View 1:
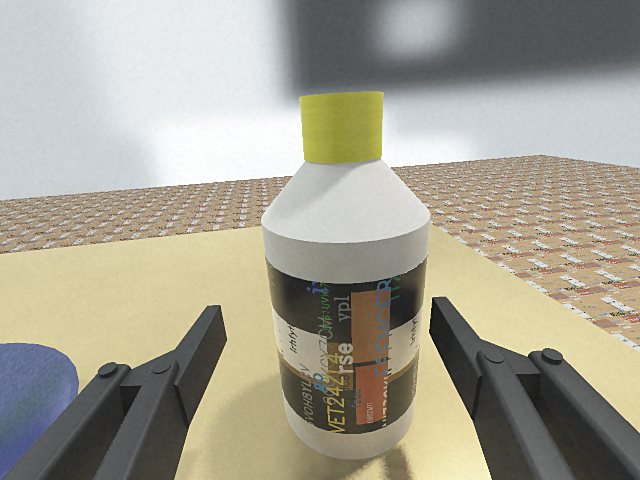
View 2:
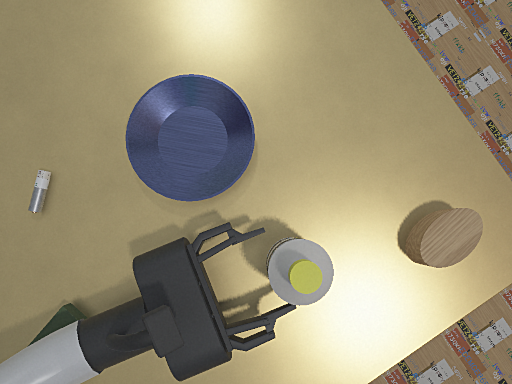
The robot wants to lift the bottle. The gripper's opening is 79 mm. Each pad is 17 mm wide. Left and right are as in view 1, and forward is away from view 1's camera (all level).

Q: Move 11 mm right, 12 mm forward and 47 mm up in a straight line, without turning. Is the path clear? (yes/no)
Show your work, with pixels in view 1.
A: Path of the gripper's tip: [326, 319] to [349, 189]
Height above the table: 57 mm to 105 mm
Nothing is in the way.
Answer: yes
